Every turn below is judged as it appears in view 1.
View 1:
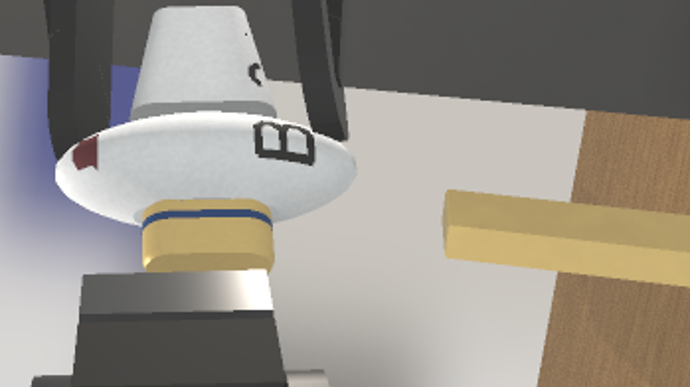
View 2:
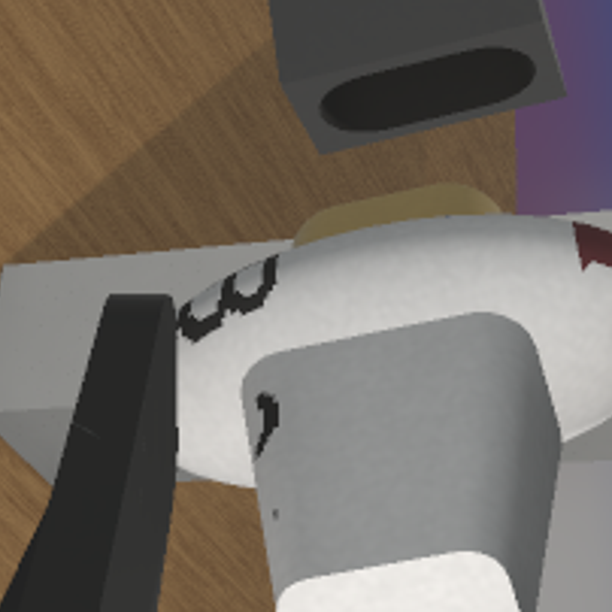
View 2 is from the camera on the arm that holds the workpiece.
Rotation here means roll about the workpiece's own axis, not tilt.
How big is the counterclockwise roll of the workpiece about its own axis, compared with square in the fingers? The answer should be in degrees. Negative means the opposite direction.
-14
